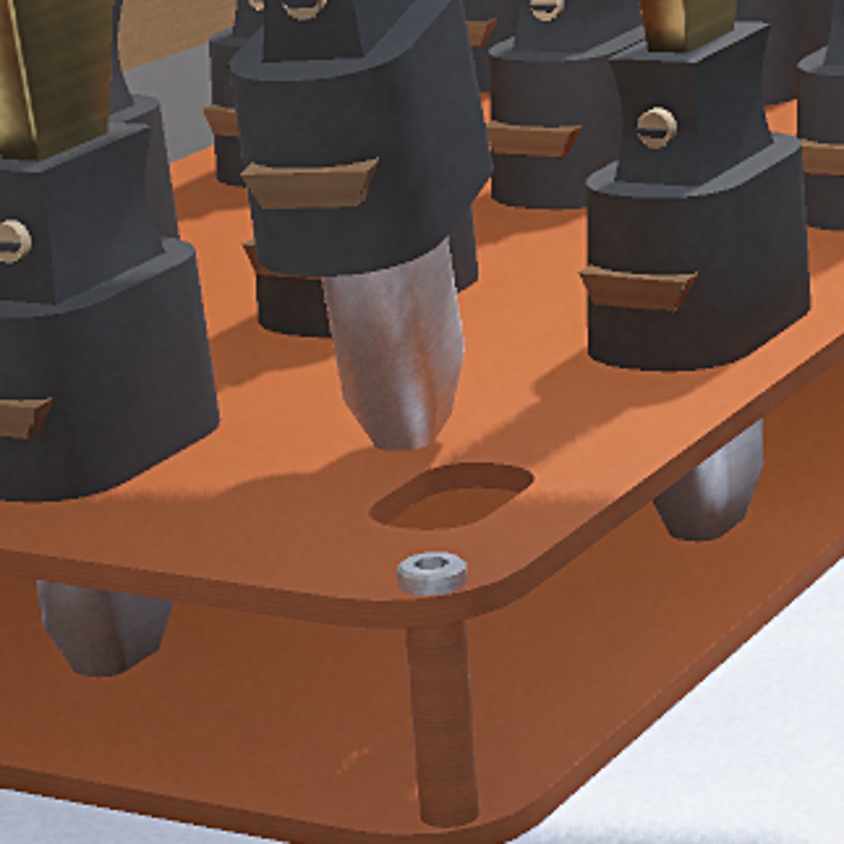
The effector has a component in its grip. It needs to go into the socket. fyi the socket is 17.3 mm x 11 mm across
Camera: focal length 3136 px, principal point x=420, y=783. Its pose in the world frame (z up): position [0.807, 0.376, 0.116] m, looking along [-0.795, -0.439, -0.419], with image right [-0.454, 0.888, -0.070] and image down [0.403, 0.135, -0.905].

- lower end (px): x=413, y=427
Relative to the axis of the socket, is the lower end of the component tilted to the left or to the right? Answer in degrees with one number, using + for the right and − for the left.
5
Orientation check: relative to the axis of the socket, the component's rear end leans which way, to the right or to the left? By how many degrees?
left, 5°
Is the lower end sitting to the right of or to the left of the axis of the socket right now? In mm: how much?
left, 3 mm
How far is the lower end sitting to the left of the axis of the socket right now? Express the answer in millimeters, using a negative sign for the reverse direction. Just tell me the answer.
3
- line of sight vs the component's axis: 66°
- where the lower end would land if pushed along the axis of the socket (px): x=415, y=449
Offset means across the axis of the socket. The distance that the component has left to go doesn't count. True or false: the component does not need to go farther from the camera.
True
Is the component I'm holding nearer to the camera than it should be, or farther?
It's farther than it should be.
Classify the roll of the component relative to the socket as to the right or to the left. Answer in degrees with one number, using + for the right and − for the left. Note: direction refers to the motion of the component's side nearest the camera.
11
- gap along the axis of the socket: 2 mm
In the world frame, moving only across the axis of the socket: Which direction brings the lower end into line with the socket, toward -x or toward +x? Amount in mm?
+x, 10 mm
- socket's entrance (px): x=452, y=495
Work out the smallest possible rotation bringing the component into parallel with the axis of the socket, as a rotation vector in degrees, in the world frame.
[-1, -8, 0]
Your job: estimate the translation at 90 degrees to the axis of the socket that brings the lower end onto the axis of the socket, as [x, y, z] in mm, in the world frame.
[10.2, 8.9, 0.0]
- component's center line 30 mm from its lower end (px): x=360, y=112
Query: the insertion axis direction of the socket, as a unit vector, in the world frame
[0.00, 0.00, -1.00]
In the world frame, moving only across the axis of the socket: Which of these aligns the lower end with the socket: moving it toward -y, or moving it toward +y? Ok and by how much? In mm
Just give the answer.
+y, 9 mm
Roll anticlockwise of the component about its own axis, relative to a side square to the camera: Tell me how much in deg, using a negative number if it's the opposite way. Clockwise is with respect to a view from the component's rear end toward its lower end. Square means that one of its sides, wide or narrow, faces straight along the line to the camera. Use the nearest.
-21
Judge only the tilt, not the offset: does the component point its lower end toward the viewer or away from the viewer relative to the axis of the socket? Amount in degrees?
away, 6°
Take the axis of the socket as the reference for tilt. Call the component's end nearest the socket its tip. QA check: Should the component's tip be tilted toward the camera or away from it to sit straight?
The tip should be tilted 6° toward the camera.
